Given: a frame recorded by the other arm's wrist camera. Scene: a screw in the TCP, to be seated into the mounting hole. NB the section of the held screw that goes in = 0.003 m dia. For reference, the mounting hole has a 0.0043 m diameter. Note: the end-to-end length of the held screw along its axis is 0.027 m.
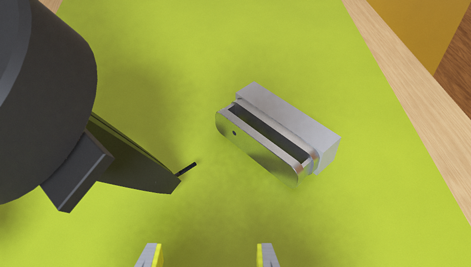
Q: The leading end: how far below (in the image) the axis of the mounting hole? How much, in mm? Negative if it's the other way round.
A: 2.0

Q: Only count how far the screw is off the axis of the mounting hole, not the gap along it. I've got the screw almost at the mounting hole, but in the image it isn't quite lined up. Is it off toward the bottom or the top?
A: bottom

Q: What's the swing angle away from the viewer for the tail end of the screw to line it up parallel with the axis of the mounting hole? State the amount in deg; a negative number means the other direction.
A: 6

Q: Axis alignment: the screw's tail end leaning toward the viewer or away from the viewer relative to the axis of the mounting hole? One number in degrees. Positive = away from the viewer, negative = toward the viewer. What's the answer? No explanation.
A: -6

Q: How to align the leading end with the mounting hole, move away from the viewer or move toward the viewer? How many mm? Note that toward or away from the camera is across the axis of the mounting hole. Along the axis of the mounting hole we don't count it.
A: away, 1.3 mm
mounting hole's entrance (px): (234, 133)
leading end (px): (195, 163)
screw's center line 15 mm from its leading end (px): (178, 174)
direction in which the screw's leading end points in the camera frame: [0.70, -0.43, 0.56]
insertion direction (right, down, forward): [0.72, -0.50, 0.48]
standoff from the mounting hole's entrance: 40.5 mm
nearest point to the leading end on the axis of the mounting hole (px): (193, 161)
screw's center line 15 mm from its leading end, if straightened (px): (178, 175)
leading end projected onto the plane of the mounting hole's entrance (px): (236, 134)
